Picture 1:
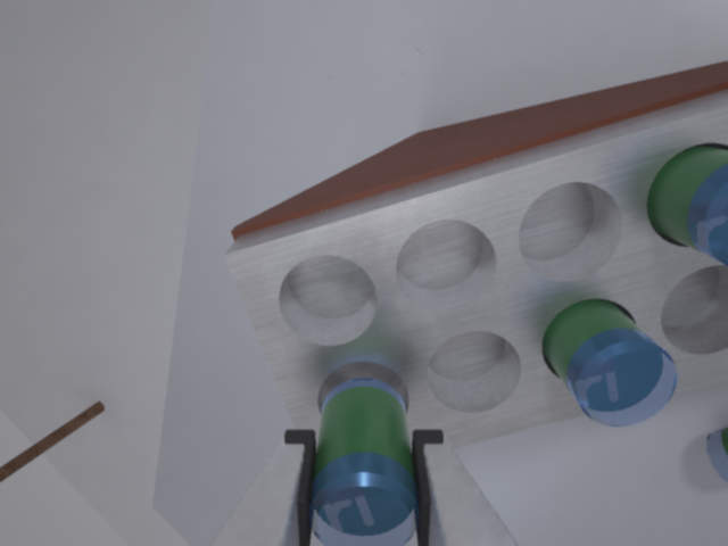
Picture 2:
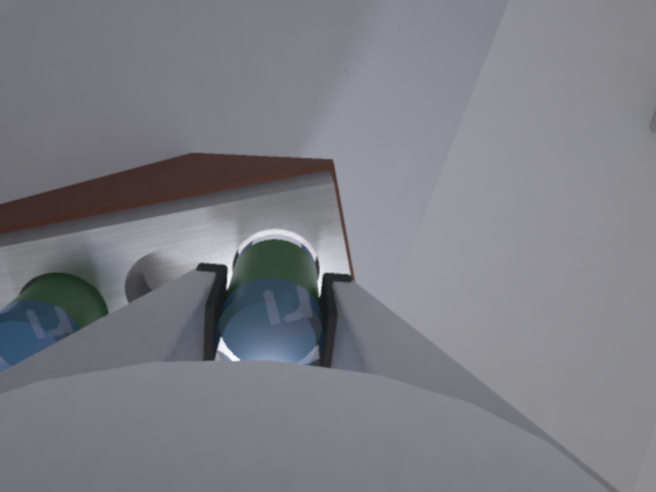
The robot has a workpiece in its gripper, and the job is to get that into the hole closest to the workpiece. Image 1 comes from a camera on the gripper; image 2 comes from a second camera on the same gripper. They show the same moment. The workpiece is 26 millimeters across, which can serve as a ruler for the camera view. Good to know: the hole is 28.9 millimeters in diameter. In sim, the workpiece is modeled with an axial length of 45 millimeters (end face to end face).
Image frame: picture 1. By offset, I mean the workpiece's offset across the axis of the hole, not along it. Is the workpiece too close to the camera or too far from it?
Too far

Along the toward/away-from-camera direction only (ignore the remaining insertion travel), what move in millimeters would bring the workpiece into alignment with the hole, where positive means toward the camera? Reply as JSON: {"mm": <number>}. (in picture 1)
{"mm": 1}

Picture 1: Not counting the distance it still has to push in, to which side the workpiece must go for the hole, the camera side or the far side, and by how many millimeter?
To the camera side, 1 mm.
